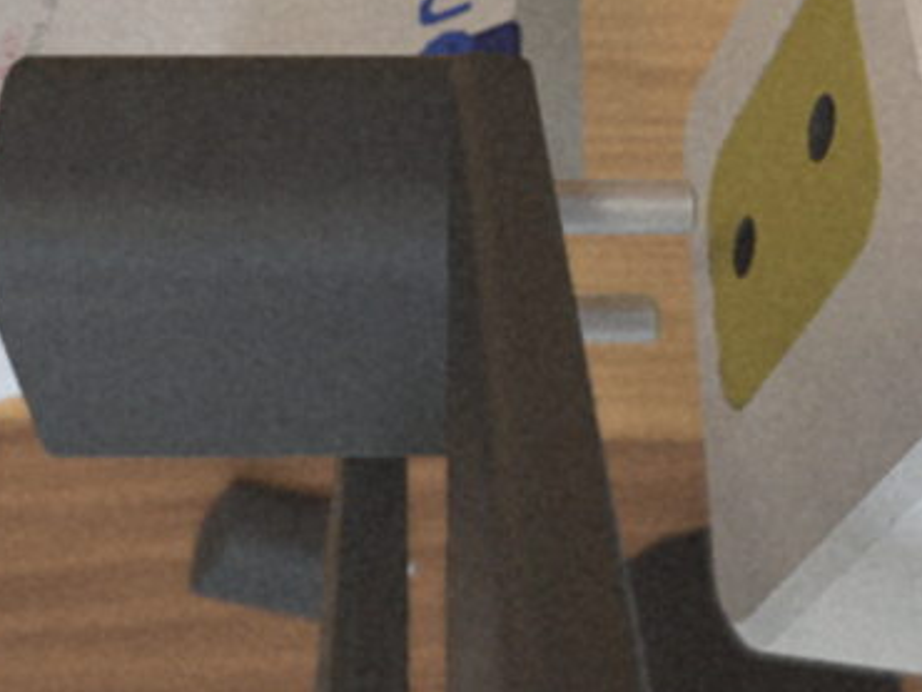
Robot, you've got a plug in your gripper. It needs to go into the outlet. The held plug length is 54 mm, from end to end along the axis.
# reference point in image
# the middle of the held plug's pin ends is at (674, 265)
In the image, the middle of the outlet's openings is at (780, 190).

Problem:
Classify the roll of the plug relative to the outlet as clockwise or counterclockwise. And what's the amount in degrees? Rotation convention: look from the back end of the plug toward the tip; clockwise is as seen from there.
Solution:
Clockwise, 3 deg

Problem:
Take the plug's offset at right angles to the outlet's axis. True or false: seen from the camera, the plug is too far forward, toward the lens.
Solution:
True

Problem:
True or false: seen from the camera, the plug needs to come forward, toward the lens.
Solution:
False

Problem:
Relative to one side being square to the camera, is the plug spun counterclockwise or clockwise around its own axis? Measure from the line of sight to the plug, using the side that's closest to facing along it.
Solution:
Counterclockwise

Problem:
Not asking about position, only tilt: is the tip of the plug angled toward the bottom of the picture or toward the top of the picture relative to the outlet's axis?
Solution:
Up

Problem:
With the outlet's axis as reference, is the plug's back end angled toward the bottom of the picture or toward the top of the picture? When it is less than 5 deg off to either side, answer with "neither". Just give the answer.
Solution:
Down

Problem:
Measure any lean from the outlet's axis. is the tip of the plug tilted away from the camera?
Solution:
no

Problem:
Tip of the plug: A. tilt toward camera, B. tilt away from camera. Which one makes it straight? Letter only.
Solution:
B

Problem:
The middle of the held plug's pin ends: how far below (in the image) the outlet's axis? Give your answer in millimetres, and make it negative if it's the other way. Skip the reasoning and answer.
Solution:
8.0

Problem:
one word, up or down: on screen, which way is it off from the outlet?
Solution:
down
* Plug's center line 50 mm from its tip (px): (86, 266)
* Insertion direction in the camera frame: [0.98, 0.17, 0.08]
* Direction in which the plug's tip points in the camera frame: [1.00, 0.00, 0.01]
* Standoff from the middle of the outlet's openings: 10.9 mm
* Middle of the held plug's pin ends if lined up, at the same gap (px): (664, 171)
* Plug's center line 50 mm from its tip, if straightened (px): (89, 170)
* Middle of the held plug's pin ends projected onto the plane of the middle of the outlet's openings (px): (796, 285)
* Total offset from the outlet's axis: 10.5 mm
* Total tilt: 11 deg
